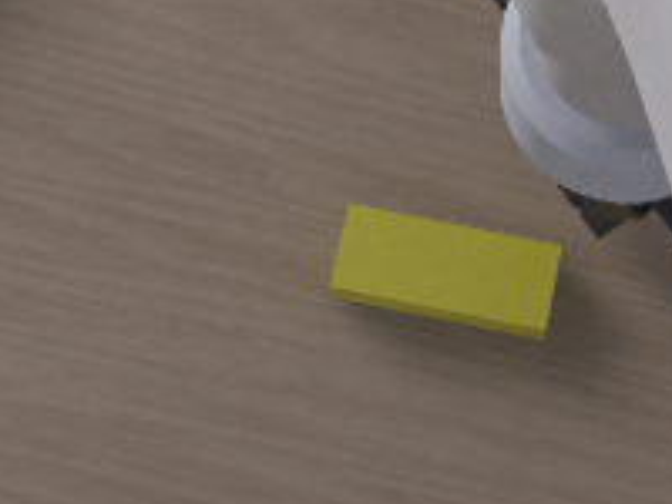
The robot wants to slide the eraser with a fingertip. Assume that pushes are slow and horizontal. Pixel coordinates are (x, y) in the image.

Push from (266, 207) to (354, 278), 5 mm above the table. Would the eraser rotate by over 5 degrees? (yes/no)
yes

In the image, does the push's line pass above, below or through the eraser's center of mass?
Below it

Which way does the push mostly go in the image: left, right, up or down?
right
